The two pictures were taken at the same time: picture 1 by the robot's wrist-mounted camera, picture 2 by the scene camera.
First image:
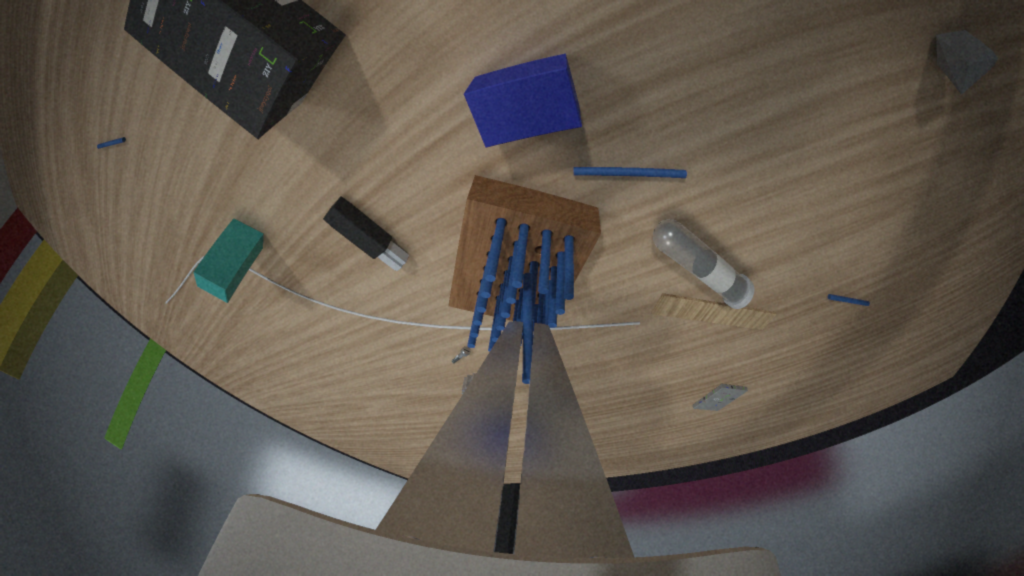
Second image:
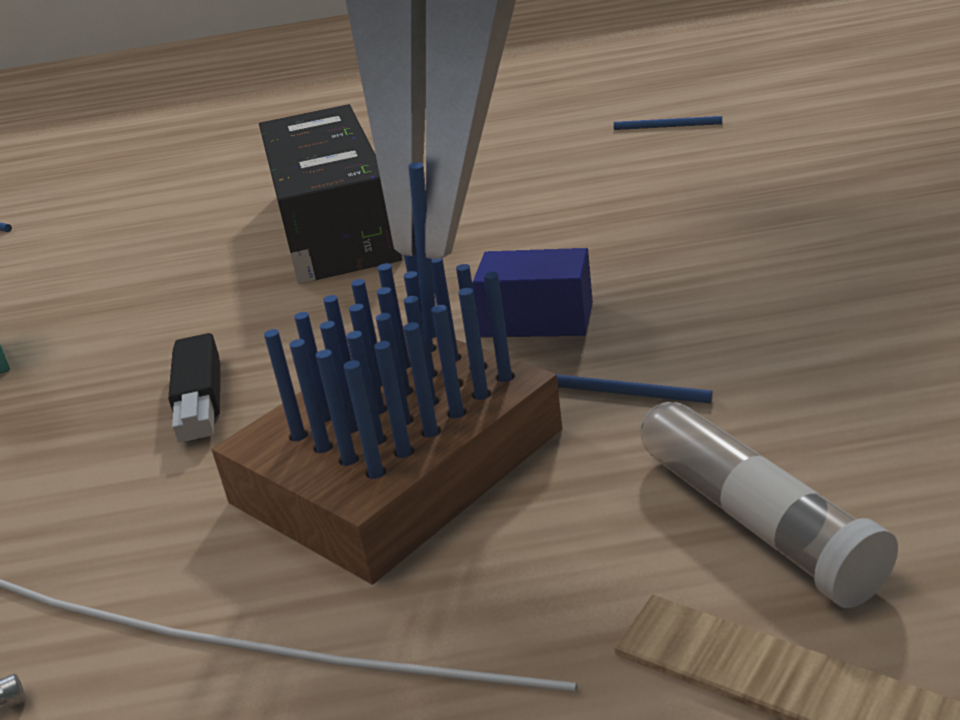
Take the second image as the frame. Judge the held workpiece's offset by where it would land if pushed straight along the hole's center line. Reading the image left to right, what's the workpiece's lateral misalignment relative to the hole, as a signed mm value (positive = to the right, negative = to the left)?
-4.3 mm

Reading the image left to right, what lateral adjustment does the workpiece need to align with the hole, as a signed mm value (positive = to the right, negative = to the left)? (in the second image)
+4.3 mm

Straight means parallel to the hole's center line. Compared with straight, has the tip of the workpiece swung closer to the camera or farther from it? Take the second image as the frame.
farther

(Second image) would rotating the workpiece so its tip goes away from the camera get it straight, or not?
no

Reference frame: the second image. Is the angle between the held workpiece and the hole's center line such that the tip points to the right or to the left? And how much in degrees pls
4° left

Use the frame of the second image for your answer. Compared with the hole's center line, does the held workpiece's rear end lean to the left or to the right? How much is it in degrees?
4° right

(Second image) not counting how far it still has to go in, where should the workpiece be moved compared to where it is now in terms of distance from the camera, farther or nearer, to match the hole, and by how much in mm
nearer, 2.3 mm

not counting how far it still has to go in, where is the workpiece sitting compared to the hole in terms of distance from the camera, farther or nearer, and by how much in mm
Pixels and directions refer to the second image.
farther, 2.3 mm
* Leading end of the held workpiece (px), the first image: (527, 275)
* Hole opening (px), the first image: (540, 250)
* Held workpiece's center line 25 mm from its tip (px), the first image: (527, 320)
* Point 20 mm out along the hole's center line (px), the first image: (537, 281)
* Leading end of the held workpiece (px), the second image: (431, 334)
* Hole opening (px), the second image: (454, 383)
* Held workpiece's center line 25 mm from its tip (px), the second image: (424, 259)
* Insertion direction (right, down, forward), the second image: [0.13, 0.85, 0.52]
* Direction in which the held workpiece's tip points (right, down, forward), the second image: [0.05, 0.84, 0.54]
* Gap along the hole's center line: 16.7 mm
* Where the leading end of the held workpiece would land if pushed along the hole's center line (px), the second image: (439, 382)
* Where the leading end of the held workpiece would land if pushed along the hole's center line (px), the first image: (530, 250)

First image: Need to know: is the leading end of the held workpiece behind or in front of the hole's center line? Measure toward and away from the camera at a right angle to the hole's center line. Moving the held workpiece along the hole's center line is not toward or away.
Behind

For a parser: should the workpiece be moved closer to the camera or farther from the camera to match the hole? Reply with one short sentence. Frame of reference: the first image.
It should be moved closer to the camera.

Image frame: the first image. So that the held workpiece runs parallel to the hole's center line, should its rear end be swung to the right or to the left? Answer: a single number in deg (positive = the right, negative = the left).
-5

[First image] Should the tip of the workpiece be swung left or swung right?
It should be swung right.
